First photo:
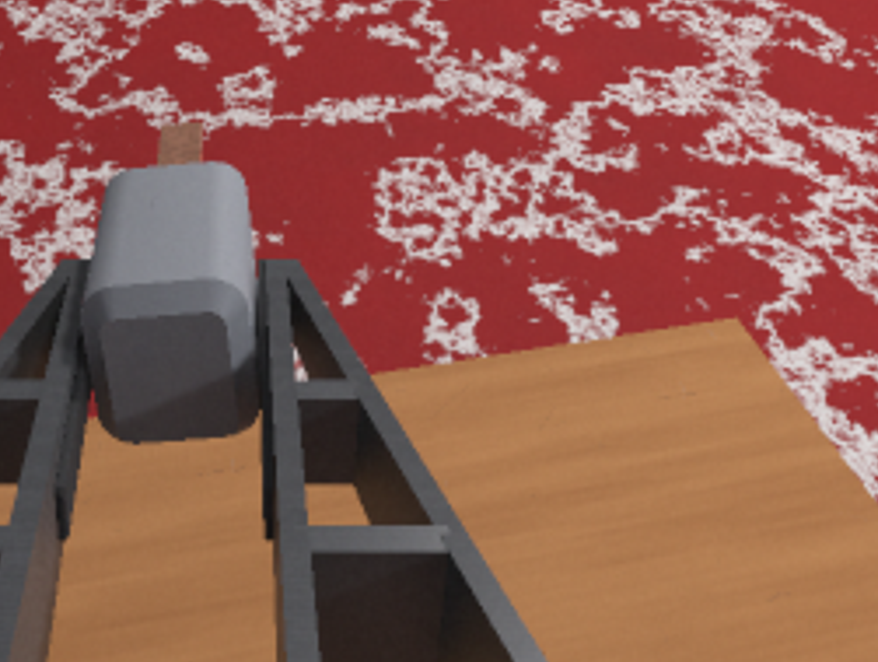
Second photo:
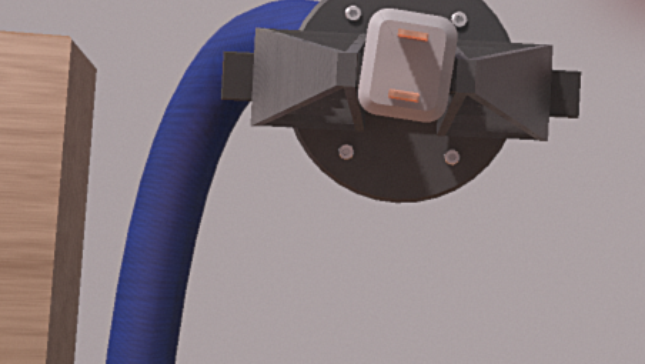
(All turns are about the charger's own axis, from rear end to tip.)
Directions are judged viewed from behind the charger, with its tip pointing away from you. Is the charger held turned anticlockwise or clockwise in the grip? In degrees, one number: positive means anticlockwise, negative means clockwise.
6
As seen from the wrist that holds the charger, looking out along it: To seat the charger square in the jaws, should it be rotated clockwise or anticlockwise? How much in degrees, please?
6° clockwise
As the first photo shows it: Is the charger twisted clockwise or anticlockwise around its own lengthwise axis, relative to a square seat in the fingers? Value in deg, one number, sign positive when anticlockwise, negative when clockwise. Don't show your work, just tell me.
6
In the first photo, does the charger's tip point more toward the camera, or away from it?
away
